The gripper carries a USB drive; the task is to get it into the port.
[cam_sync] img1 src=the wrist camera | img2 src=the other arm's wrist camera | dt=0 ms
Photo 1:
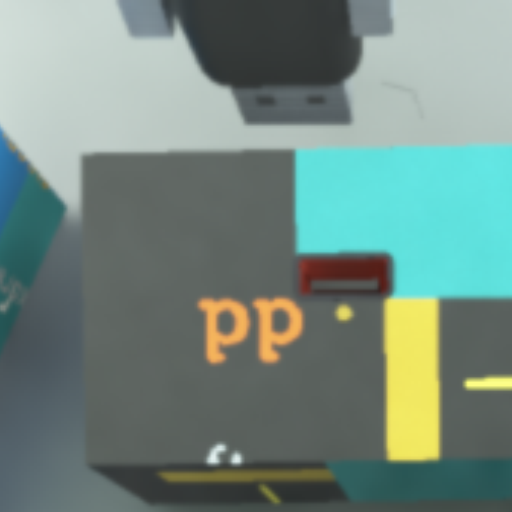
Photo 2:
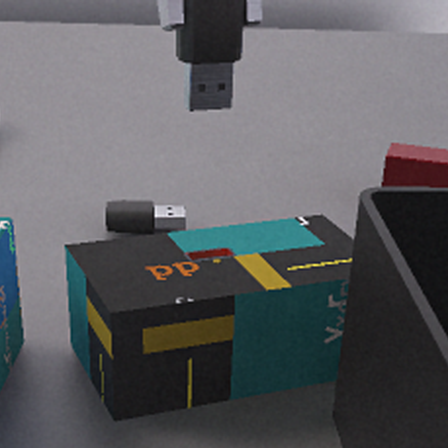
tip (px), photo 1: [299, 105]
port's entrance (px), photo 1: [343, 276]
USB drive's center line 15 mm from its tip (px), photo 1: [274, 29]
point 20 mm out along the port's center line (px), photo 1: [323, 219]
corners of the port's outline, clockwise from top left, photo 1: [299, 259], [387, 258], [388, 293], [299, 295]
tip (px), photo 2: [207, 107]
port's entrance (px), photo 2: [210, 254]
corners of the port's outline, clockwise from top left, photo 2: [186, 253], [227, 248], [233, 255], [192, 260]
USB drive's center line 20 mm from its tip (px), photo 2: [210, 25]
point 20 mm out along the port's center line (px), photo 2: [212, 184]
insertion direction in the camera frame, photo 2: [-0.05, 0.81, 0.59]
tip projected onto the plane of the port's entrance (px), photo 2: [204, 247]
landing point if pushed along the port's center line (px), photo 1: [343, 241]
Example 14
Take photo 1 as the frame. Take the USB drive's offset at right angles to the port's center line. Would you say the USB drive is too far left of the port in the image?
No
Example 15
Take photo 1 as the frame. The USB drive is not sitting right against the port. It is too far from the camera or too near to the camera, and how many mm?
Too far from the camera, by 4.6 mm.
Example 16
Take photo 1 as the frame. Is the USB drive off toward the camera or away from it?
away
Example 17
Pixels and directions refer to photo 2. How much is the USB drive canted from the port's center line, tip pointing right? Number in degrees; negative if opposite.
0.0
